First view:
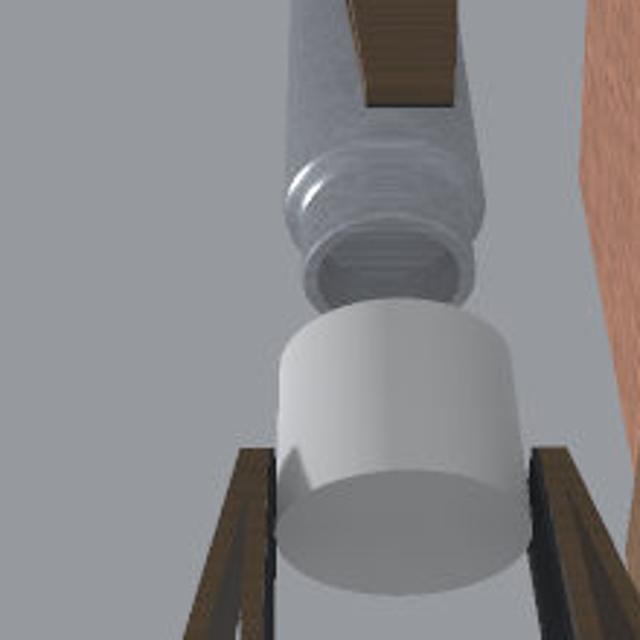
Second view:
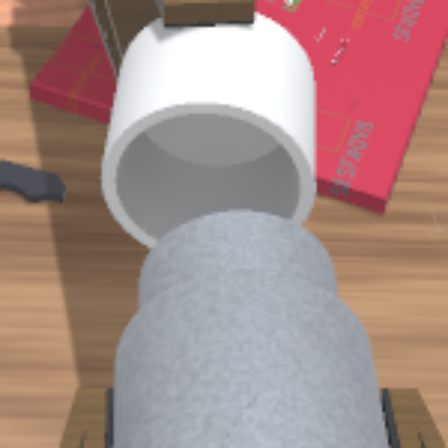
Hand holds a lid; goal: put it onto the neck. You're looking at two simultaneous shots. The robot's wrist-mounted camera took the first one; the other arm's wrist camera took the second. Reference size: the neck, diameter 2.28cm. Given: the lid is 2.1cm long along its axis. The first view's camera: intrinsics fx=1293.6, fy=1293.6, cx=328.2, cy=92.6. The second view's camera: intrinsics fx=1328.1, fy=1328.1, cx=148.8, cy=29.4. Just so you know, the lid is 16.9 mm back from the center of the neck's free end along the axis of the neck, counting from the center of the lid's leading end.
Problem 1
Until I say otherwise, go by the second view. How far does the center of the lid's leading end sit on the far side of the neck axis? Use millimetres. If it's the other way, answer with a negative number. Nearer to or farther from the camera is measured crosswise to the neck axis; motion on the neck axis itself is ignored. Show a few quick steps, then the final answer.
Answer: The second view: leading end at (207, 186), neck at (236, 281)
The first view: leading end at (395, 367), neck at (388, 279)
Let g be the gap along the axis, d the offset away from the second view's camera, and s the offset to the right in the second view
s ≈ -2.8 mm
In the second view it looks 12.1 mm out along the axis: 0.7 g - 0.71 d - 0.01 s = 12.1
In the first view it looks 0.2 mm across the axis (right is positive): 0.99 d - 0.16 s = 0.2
Solving: g = 17.0 mm, d = -0.3 mm
=> -0.3
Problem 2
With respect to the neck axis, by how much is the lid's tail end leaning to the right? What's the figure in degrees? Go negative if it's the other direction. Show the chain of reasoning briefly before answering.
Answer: Leading end at (207, 186)
20 mm back along its center line: (215, 92)
If it were straight, that would be at (202, 93)
The difference has a component of 13.5 px to the right
At about 7.16 px/mm, that's 13.5 / 7.16 = 1.9 mm
Its tail end leans asin(1.9 / 20) = 5° that way, so its leading end points to the left
=> 5
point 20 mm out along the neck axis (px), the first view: (396, 403)
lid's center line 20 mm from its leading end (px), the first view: (402, 524)
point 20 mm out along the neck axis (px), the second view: (228, 171)
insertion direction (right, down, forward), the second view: [0.00, 0.56, -0.83]
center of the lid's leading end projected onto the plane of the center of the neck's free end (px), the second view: (212, 281)
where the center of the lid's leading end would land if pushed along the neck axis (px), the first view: (389, 264)
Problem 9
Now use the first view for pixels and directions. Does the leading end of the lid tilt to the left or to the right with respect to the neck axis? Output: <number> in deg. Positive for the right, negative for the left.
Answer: 1
